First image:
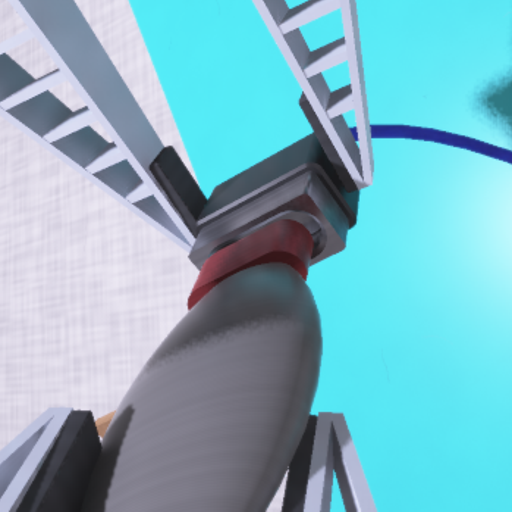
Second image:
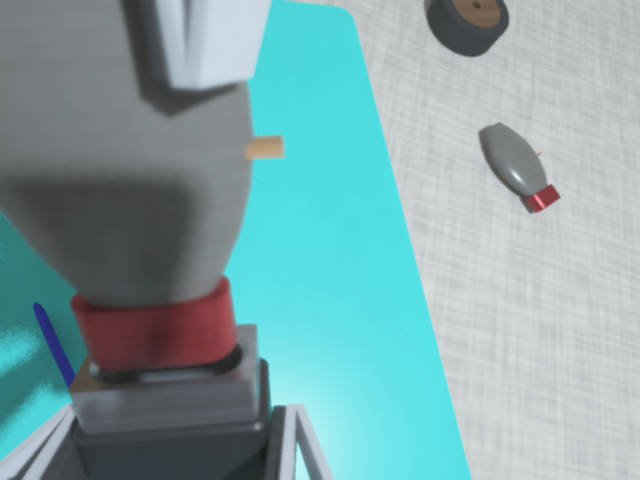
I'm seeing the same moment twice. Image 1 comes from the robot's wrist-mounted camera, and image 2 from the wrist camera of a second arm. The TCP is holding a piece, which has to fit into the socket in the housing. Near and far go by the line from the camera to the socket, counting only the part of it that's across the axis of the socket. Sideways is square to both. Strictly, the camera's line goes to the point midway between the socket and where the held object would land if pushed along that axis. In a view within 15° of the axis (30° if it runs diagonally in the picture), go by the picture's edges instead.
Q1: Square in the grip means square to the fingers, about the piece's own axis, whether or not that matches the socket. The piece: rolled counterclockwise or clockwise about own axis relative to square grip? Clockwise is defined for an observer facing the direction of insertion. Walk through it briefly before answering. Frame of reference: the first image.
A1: Across its tip, its midline runs from (244, 237) to (271, 271)
Square in the fingers, that would run from (256, 234) to (260, 273)
So it's rolled about 30° counterclockwise
Answer: Counterclockwise

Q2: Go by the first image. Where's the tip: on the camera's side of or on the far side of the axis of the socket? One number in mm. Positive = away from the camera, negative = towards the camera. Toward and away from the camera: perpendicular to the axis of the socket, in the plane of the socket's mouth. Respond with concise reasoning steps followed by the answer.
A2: The first image: tip at (258, 254), socket at (266, 251)
The second image: tip at (166, 347), socket at (171, 354)
Let g be the gap along the axis, d the offset away from the first image's camera, and s the offset to the right in the first image
s ≈ -1.2 mm
In the first image it looks 0.9 mm out along the axis: 0.6 g + 0.8 d + 0.01 s = 0.9
In the second image it looks -0.5 mm across the axis (right is positive): 0.93 d - 0.37 s = -0.5
Solving: g = 2.9 mm, d = -1.0 mm
Answer: -1.0

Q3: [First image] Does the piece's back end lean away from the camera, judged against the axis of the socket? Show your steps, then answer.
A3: If it were straight, the piece would be seen about 37° from end-on
It's seen about 35° from end-on
Its back end leans 37 - 35 = 2° towards the camera, so its tip points away from the camera
Answer: No

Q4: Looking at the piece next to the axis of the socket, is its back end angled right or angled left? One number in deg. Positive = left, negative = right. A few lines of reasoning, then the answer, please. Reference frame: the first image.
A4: Tip at (258, 254)
30 mm back along its center line: (218, 377)
If it were straight, that would be at (215, 382)
The difference has a component of 1.4 px right
At about 7.39 px/mm, that's 1.4 / 7.39 = 0.2 mm
Its back end leans asin(0.2 / 30) = 0° that way
Answer: 0
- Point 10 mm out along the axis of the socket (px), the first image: (255, 285)
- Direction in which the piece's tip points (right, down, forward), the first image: [0.01, -0.42, 0.91]
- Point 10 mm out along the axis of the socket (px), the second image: (161, 303)
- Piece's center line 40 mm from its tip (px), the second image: (96, 71)
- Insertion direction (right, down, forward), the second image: [0.00, 0.89, 0.45]
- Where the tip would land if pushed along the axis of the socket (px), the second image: (169, 361)
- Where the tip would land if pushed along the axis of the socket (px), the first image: (261, 245)
